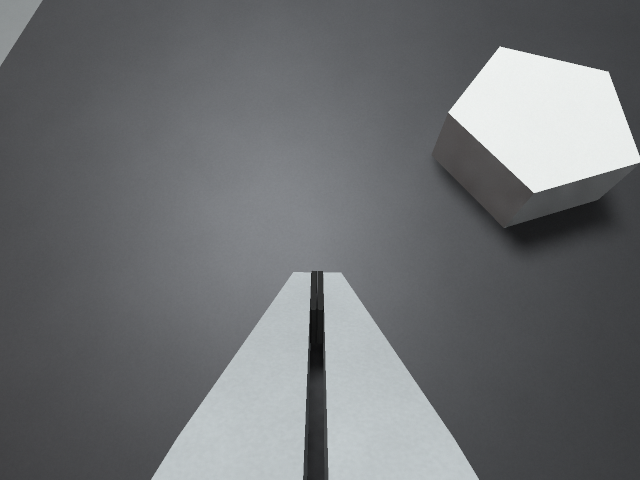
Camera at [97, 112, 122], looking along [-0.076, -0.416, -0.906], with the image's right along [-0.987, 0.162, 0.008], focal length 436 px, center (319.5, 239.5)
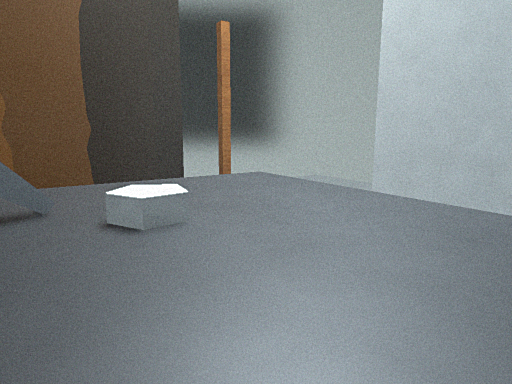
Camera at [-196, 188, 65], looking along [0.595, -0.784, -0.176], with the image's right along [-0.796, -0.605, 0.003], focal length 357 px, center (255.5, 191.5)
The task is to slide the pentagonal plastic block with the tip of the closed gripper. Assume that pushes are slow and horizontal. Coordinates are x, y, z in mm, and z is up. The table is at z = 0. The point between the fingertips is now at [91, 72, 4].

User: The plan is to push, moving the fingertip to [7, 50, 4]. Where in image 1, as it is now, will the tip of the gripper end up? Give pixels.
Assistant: [563, 181]

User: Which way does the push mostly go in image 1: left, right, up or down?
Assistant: right

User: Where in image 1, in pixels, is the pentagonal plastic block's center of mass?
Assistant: [529, 136]

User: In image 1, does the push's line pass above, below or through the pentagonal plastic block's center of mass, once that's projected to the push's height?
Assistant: Below it

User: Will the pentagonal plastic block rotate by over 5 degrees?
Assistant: Yes.
